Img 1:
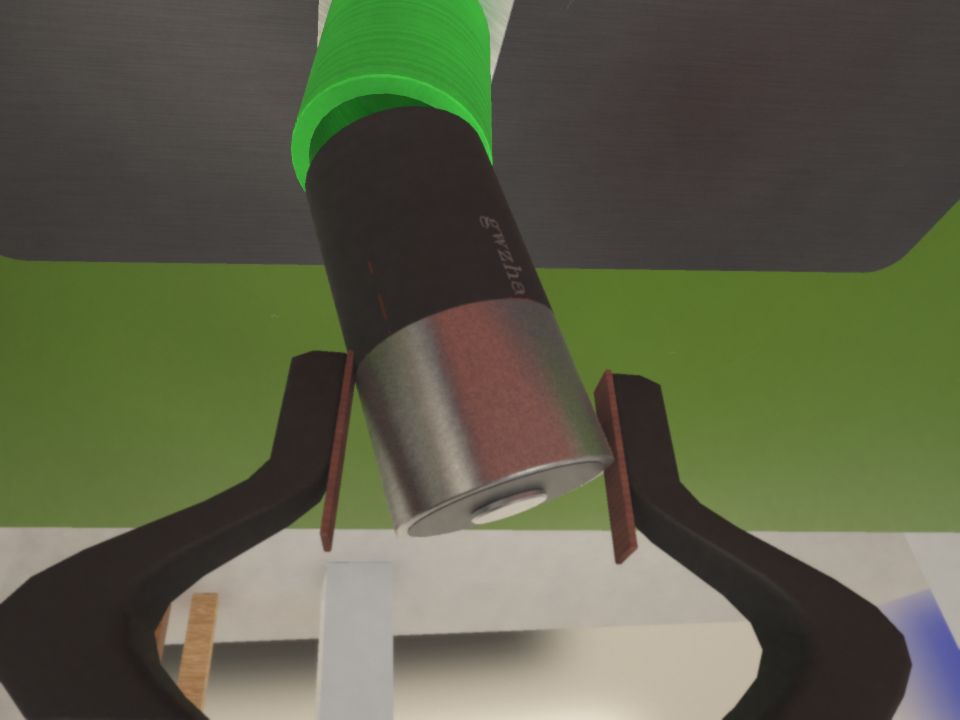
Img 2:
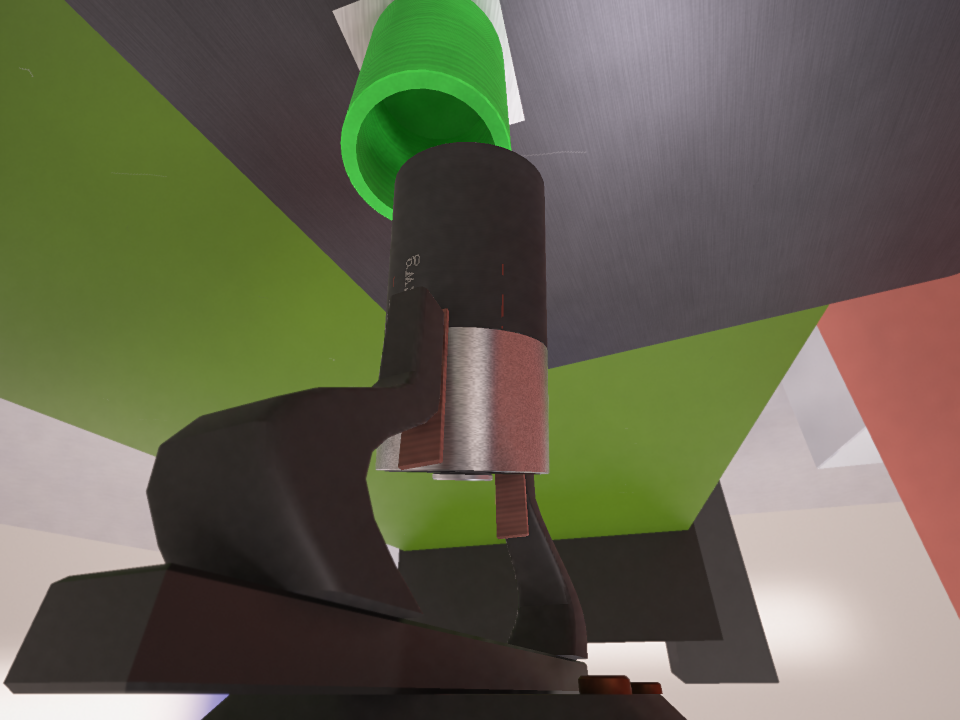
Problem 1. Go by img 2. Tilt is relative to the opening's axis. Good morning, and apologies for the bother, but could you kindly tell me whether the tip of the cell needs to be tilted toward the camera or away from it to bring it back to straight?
Away
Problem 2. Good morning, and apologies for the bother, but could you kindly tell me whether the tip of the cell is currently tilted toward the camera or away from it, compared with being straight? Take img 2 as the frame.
Toward
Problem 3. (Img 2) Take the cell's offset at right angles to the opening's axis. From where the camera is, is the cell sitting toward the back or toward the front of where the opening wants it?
front
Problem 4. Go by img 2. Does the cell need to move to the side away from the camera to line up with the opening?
Yes
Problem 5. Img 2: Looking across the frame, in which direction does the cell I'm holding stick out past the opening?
To the right.
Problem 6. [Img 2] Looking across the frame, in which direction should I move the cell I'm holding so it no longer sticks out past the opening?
To the left.
